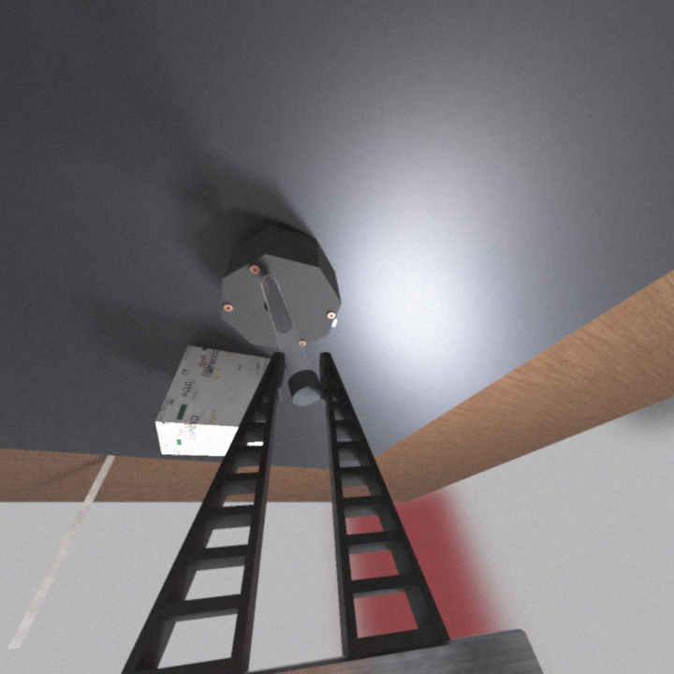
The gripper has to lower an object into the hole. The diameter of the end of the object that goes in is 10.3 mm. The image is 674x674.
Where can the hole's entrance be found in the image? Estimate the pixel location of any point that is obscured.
[271, 306]

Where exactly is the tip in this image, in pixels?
[266, 276]

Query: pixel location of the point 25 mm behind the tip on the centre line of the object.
[273, 296]

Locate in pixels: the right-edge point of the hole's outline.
[279, 307]

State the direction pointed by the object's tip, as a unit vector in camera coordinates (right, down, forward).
[-0.36, -0.64, 0.68]

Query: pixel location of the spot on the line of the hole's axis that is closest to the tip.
[271, 306]

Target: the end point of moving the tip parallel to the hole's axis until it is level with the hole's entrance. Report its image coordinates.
[266, 276]

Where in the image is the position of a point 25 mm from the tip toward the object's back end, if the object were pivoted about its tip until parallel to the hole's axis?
[262, 299]

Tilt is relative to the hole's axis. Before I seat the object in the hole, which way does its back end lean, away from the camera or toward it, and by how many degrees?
Toward the camera, by 6 degrees.

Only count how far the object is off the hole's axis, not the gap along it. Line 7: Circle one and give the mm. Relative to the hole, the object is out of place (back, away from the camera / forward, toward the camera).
Forward, toward the camera, 24.4 mm

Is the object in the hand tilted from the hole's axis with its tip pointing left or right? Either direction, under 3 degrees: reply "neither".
Left

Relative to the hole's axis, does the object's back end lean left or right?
Right

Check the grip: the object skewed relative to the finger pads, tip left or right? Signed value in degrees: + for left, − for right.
16
